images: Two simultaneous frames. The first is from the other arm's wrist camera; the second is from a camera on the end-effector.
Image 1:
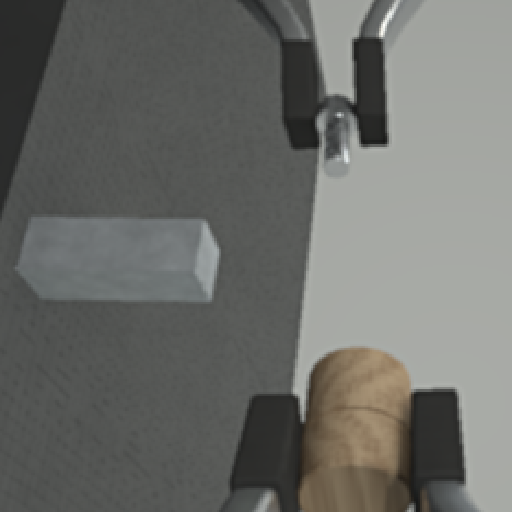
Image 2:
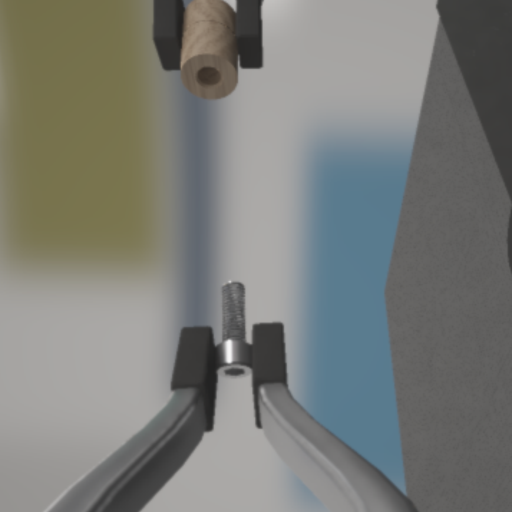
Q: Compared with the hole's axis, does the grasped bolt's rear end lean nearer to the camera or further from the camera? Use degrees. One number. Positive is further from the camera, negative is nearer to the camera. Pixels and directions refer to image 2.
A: -5
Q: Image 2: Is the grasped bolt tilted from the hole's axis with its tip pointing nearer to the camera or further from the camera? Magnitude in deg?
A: further, 5 deg
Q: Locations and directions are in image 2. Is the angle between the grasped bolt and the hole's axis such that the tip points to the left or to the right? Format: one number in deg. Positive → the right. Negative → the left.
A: -1
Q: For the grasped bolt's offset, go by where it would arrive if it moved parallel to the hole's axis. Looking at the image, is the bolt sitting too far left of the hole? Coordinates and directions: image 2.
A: No
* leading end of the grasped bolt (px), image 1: (335, 168)
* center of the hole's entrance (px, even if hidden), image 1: (359, 384)
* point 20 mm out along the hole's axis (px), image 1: (363, 307)
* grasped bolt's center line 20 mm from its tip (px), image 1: (337, 118)
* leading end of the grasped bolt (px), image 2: (233, 286)
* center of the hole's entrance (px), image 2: (209, 77)
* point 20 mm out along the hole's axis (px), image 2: (207, 130)
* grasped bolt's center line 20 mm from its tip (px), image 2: (234, 359)
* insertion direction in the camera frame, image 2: [-0.04, -0.93, 0.38]
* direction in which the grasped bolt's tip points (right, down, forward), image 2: [-0.06, -0.89, 0.45]
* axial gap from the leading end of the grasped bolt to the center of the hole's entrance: 69.7 mm
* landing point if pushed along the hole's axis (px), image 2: (234, 79)
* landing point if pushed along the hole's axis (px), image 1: (315, 389)
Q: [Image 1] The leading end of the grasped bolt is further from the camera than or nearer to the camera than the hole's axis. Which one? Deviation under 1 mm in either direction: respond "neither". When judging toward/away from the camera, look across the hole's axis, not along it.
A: further
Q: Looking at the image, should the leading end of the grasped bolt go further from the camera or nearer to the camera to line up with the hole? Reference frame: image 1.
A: nearer
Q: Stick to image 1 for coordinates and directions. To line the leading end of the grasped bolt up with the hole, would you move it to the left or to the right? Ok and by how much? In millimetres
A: right, 7.3 mm
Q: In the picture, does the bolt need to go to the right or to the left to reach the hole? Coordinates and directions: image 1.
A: It needs to go to the right.
